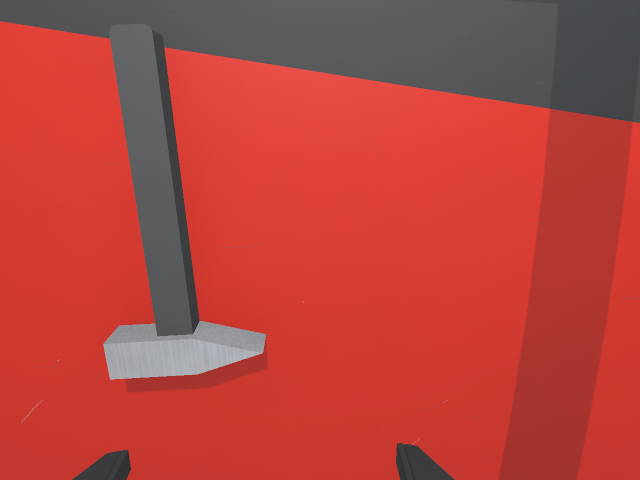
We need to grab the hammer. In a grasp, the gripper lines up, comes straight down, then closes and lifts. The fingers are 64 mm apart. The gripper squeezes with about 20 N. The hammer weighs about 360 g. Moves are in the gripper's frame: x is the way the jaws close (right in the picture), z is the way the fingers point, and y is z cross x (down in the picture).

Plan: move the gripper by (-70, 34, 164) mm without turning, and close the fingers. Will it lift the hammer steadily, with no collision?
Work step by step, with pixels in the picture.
Open fingertips: (119, 306) and (226, 305)
Their height above the table: 11 mm
Way in: clear.
The fingers overlap it by 7 mm from their tips.
Width at the pads: 20 mm
Once gripped, the pads press on it head-on.
Weight: about 360 g
Center of mass: (173, 332), 18 mm horizontally from the middle of where it's gripped
The pads can hold that.
Answer: Yes.

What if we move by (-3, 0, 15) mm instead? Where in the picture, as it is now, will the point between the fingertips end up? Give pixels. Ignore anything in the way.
(256, 416)
